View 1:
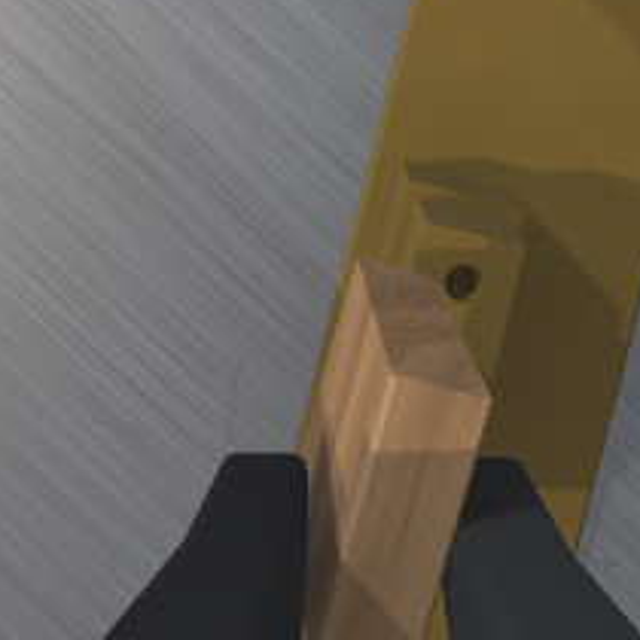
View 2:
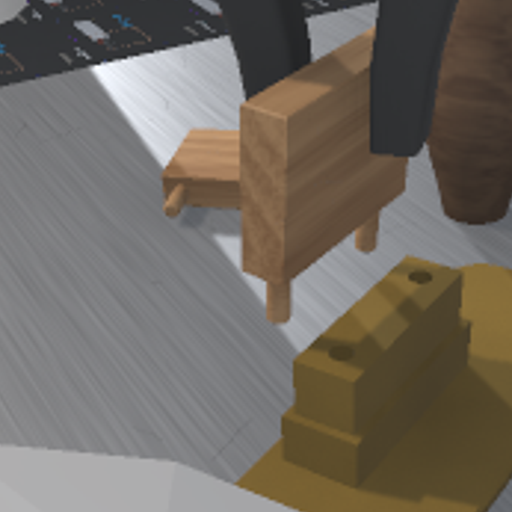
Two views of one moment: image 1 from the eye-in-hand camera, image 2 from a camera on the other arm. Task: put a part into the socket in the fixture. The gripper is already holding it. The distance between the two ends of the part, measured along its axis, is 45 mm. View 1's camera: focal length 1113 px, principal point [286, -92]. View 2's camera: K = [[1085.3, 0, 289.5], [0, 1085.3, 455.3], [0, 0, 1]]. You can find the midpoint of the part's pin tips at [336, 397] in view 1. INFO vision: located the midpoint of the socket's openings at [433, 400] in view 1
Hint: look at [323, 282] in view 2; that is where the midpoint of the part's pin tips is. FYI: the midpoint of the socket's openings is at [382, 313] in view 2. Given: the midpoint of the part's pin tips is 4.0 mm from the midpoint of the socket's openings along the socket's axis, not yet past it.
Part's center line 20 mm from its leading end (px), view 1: [350, 478]
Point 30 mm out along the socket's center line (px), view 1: [460, 523]
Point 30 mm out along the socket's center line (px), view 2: [386, 176]
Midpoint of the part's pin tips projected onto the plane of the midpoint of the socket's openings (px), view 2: [324, 299]
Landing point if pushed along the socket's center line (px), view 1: [335, 384]
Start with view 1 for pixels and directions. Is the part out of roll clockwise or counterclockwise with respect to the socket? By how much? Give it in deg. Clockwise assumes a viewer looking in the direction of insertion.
1 degree clockwise
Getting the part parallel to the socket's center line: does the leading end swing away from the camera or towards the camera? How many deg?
1 degree away
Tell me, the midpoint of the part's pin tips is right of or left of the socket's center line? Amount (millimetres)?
12.8 mm left
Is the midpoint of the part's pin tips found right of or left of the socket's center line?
Left
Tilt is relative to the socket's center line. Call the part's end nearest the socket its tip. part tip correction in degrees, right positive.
4
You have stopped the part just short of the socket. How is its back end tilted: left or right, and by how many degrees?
Right, 4°
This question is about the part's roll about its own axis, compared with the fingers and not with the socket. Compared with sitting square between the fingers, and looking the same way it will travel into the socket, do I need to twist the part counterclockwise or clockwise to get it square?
counterclockwise
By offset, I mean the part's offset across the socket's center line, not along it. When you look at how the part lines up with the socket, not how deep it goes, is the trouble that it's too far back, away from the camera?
No
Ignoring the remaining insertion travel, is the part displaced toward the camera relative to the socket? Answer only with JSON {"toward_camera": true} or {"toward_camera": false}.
{"toward_camera": true}
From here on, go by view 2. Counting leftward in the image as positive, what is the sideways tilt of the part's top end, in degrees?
-4°
